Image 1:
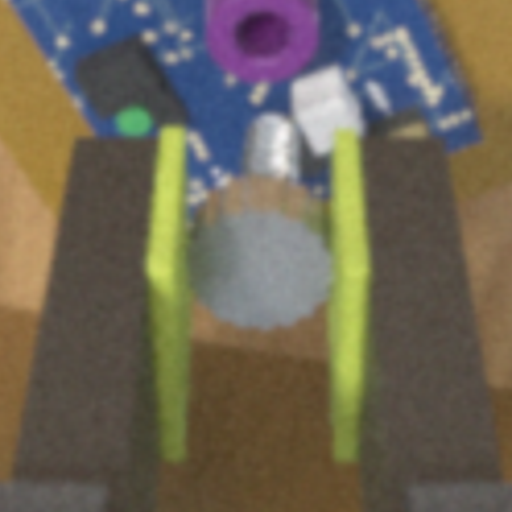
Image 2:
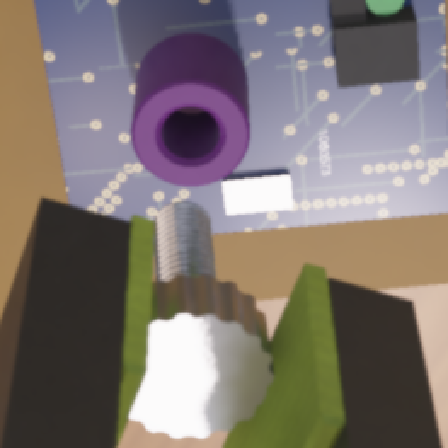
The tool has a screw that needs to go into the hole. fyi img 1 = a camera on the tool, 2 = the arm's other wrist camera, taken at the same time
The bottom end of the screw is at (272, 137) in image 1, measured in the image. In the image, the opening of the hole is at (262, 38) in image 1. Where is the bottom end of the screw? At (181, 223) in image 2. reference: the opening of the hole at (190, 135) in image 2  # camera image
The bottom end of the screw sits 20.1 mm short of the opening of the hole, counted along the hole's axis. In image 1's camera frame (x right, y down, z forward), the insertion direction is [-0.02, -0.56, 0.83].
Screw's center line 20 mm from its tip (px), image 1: (260, 247)
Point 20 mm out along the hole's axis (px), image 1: (266, 136)
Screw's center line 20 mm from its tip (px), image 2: (191, 350)
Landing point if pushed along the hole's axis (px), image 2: (185, 133)
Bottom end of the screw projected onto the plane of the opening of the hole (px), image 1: (268, 38)
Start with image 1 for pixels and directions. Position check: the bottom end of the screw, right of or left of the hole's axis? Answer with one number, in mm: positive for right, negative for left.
0.6
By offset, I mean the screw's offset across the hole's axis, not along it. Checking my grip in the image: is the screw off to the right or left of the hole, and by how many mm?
Right, 0.6 mm
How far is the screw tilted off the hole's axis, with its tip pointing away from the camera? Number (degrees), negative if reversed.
4
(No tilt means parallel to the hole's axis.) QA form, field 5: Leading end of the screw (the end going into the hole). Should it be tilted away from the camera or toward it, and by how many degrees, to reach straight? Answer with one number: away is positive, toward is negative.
-4°
